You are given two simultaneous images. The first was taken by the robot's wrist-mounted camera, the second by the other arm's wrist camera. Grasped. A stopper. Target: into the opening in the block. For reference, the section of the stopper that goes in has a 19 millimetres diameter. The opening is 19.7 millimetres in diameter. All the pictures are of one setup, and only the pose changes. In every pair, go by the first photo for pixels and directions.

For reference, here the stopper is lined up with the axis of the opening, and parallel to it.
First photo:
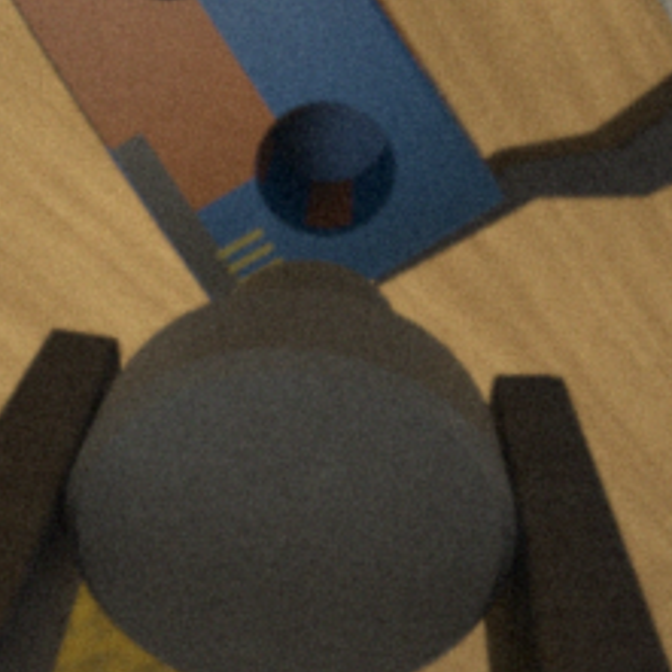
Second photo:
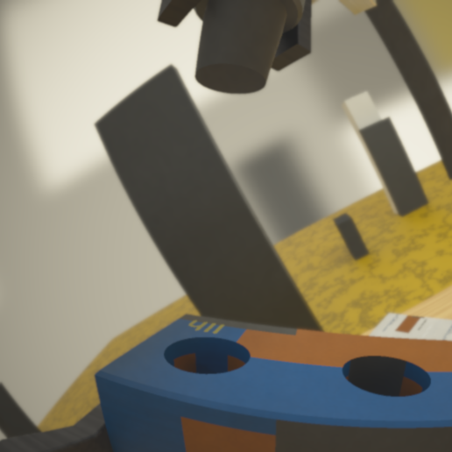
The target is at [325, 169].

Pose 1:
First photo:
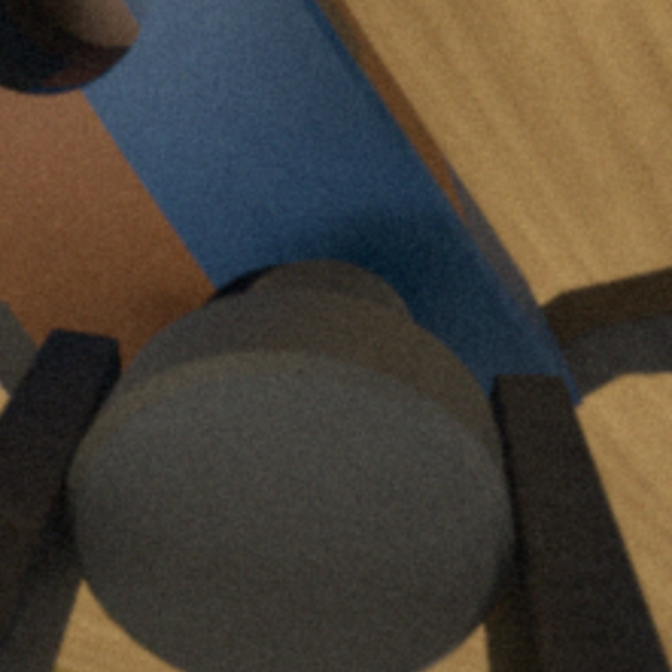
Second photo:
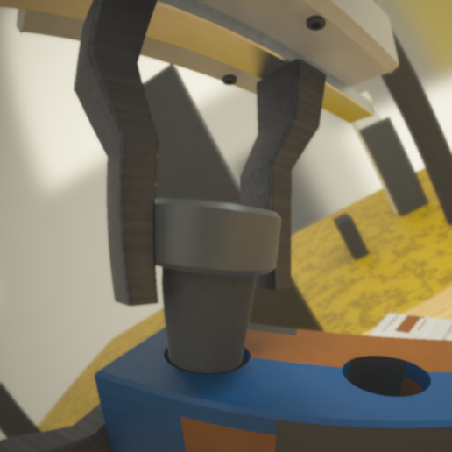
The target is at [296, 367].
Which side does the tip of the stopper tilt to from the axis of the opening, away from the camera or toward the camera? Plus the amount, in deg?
0°

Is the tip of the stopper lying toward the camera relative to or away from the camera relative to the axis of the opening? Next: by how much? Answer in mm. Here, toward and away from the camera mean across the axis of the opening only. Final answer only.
toward, 3 mm
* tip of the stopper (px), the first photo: [322, 345]
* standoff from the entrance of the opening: 1 mm

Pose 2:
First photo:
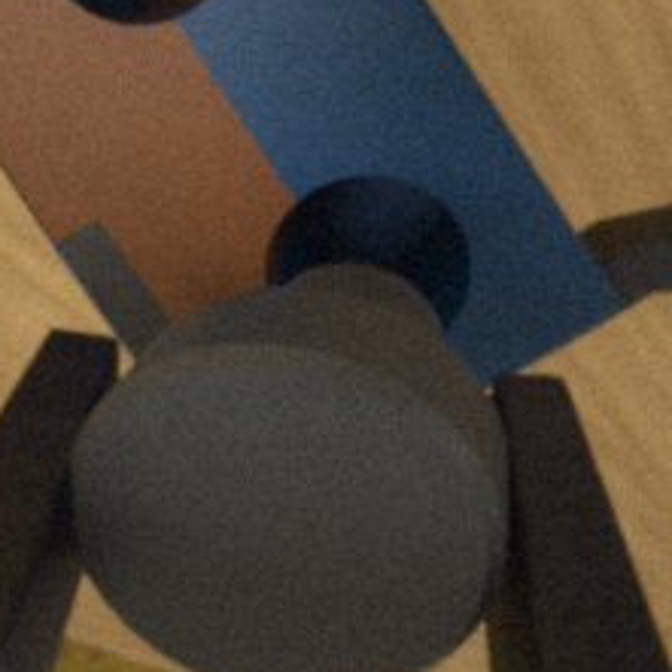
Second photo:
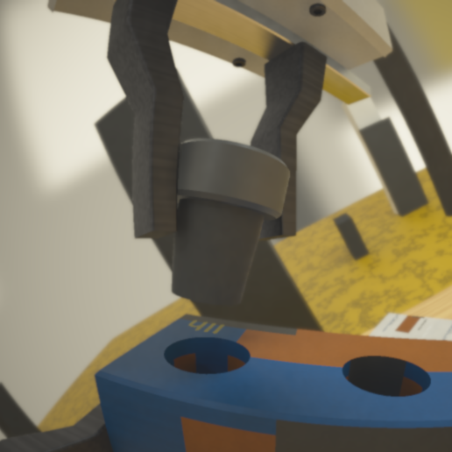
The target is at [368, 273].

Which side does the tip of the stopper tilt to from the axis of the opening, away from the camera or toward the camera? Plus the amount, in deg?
away, 1°

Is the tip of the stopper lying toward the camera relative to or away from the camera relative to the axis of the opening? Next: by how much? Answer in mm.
away, 3 mm
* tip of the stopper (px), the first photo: [351, 349]
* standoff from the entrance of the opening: 12 mm

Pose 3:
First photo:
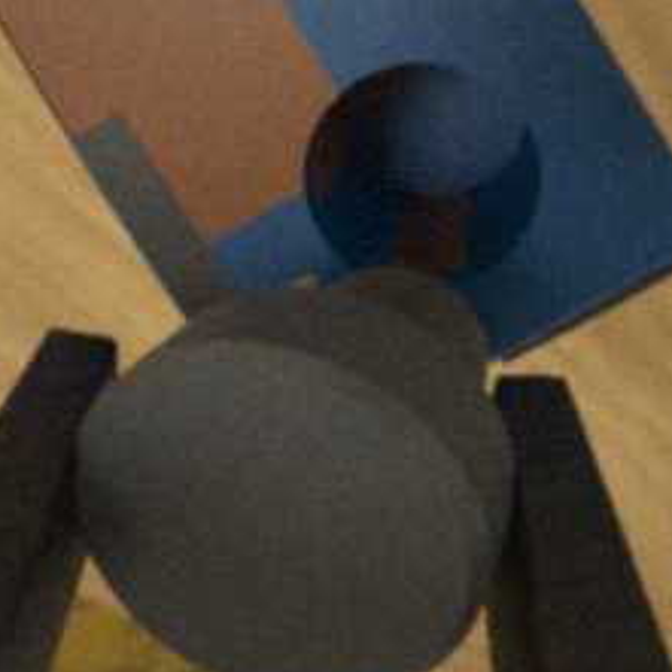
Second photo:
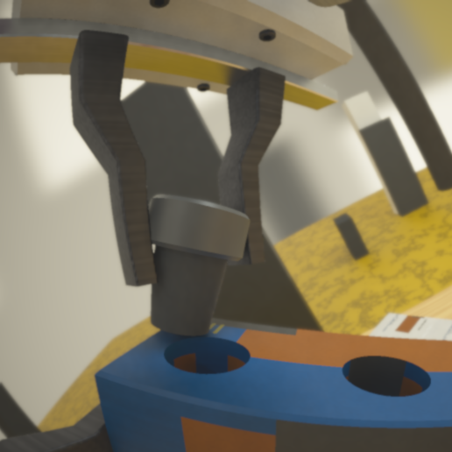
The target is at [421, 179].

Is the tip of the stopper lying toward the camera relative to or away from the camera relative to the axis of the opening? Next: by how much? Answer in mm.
away, 15 mm
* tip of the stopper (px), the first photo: [395, 353]
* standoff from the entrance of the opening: 1 mm

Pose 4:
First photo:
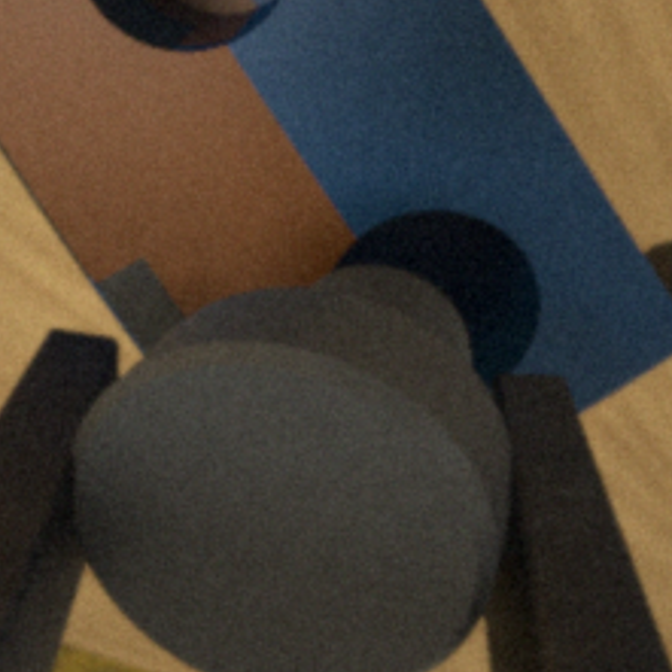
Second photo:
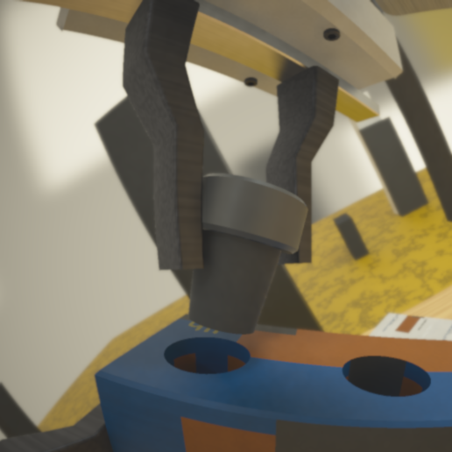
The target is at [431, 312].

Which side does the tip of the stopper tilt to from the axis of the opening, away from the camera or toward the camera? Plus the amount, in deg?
away, 3°

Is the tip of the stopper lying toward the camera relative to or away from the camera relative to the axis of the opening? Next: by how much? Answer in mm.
away, 1 mm
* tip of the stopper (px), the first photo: [375, 352]
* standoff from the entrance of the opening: 6 mm

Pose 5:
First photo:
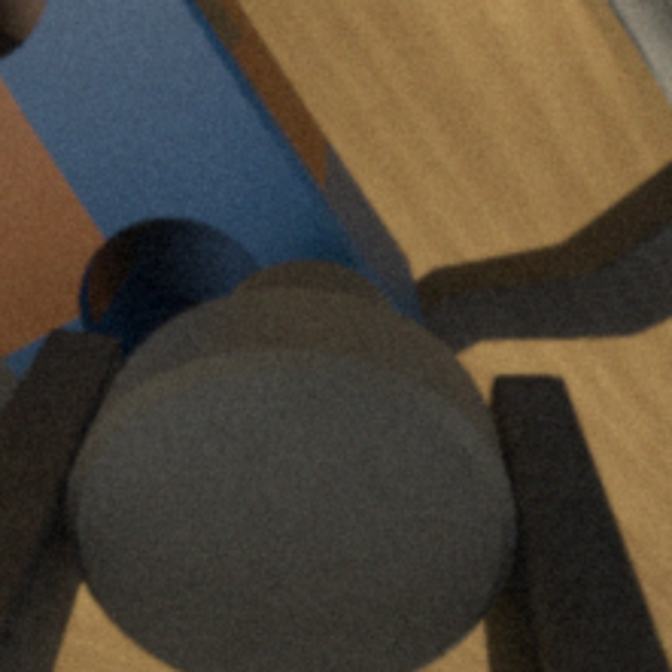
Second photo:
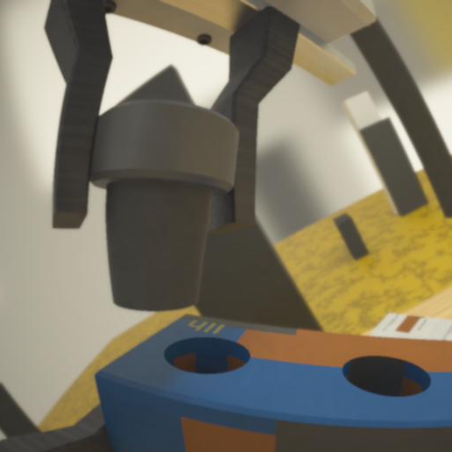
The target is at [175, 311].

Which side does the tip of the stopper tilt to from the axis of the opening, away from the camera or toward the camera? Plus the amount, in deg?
toward, 2°

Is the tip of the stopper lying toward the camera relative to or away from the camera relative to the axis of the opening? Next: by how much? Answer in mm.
toward, 6 mm
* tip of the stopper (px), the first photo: [308, 345]
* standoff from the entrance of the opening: 15 mm
